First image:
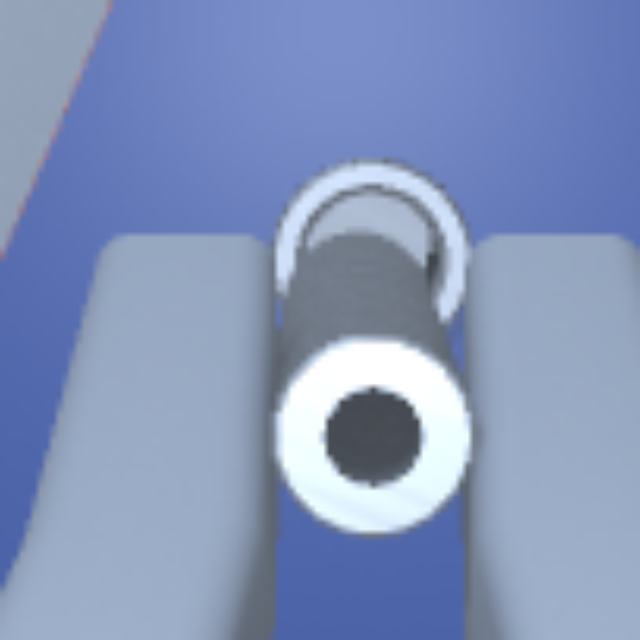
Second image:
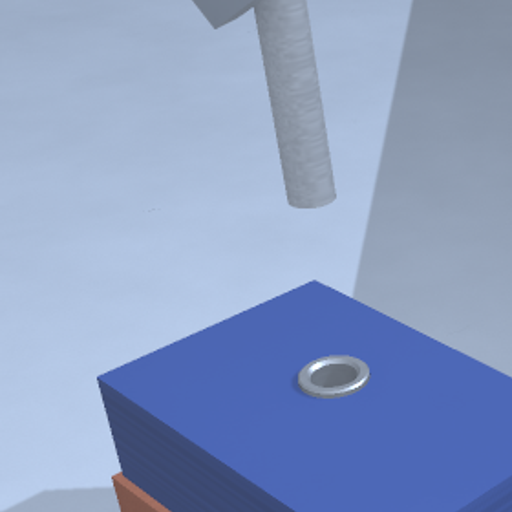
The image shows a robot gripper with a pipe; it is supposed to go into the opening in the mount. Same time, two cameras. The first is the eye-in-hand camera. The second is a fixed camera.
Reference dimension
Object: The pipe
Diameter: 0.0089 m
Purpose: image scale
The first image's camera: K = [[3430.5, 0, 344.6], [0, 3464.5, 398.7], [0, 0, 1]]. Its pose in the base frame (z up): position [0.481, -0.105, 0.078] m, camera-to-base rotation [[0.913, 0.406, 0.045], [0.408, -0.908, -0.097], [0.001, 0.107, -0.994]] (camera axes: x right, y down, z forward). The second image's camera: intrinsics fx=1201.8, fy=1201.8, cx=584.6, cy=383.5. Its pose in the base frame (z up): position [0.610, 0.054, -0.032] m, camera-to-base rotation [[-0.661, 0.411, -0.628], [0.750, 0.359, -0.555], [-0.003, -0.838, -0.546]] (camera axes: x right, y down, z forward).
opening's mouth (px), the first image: (371, 261)
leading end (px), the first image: (357, 306)
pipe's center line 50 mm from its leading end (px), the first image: (371, 422)
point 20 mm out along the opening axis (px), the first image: (374, 283)
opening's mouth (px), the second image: (333, 372)
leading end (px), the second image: (312, 198)
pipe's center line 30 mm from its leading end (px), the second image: (285, 37)
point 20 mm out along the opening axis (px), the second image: (321, 285)
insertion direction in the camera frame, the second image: [0.00, 0.84, 0.55]
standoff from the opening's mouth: 37.6 mm
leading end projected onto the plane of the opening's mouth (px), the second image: (335, 369)
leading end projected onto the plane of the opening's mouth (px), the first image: (355, 263)
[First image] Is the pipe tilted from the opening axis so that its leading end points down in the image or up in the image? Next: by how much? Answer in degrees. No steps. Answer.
up, 1°
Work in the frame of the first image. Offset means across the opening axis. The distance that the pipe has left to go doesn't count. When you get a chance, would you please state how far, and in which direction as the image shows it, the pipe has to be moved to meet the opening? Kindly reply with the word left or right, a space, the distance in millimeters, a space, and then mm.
right 1.2 mm
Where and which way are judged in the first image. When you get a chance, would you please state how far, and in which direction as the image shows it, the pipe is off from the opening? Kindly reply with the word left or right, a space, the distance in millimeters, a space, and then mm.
left 1.2 mm
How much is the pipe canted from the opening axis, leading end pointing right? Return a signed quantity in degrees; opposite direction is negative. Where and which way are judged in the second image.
1
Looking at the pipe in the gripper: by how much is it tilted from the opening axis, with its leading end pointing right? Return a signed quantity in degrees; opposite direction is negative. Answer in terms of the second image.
1
